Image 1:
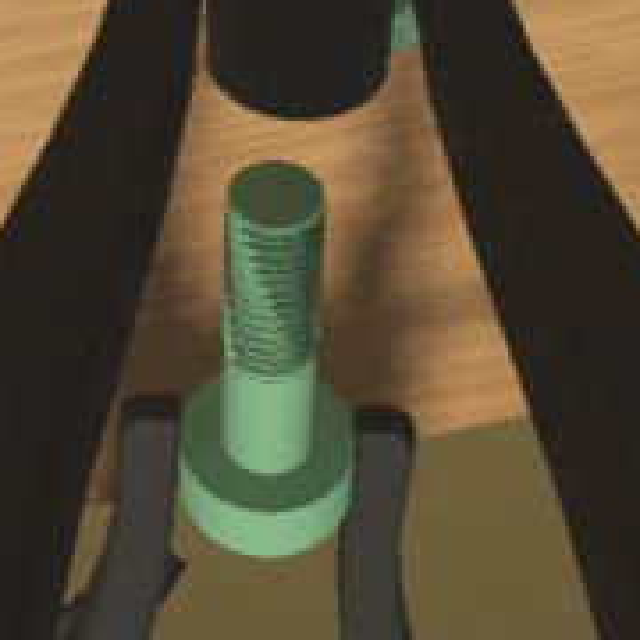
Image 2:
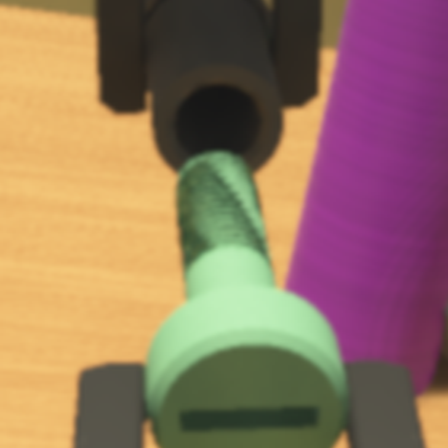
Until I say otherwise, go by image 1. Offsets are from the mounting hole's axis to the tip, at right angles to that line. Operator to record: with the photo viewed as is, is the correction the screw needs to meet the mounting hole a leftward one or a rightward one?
Rightward
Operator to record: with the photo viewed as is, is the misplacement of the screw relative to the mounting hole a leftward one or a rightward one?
Leftward
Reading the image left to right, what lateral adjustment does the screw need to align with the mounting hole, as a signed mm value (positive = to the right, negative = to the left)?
+1.5 mm
